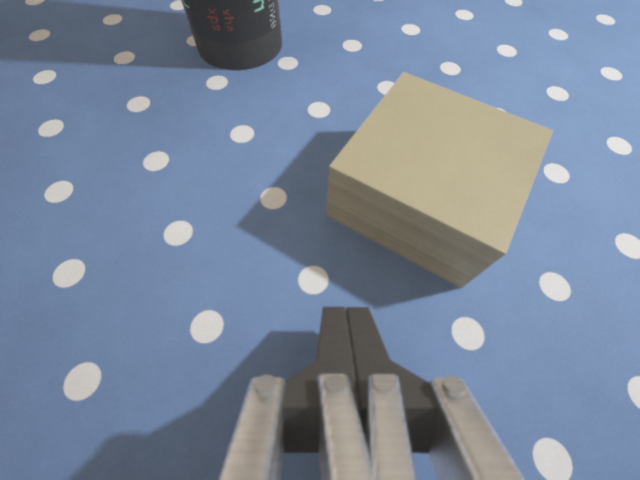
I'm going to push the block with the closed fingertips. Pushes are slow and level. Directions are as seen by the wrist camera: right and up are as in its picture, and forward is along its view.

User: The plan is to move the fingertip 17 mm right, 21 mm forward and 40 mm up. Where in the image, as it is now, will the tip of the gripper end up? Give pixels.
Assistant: (385, 207)

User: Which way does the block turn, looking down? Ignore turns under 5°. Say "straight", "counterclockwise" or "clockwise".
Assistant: clockwise

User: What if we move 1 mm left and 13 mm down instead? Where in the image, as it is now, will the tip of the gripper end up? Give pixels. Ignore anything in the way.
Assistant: (342, 365)
